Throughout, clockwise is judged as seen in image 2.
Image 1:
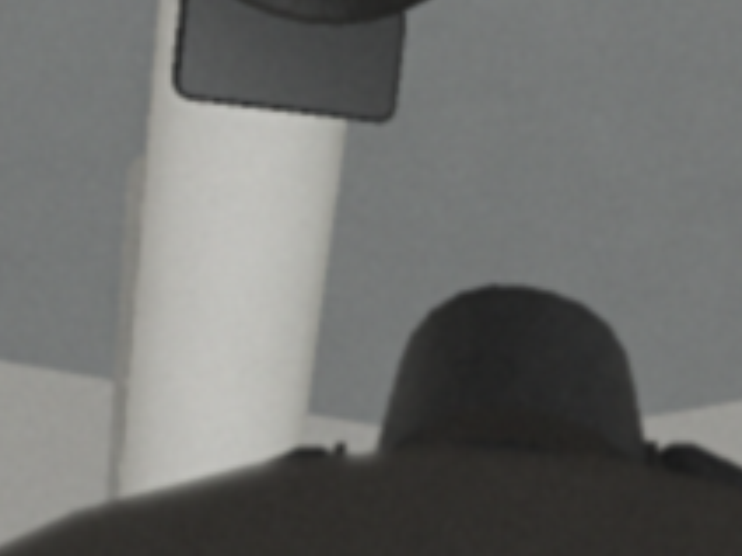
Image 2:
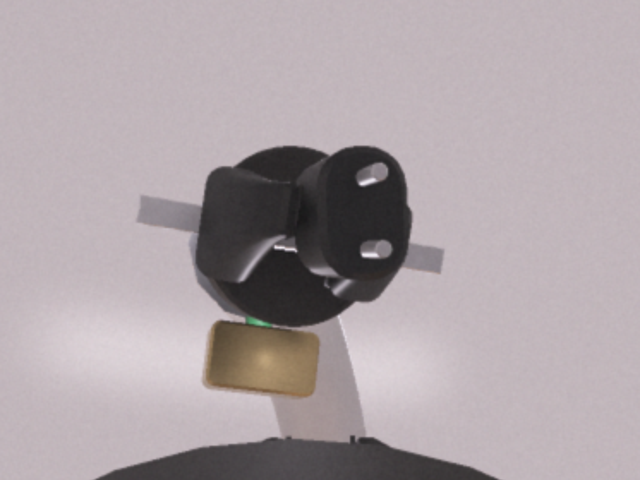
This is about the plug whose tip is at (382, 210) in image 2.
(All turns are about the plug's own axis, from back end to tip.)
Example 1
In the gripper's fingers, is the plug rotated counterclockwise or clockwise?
Counterclockwise

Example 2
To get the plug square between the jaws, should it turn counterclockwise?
No

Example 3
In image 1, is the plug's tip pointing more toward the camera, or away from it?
Away
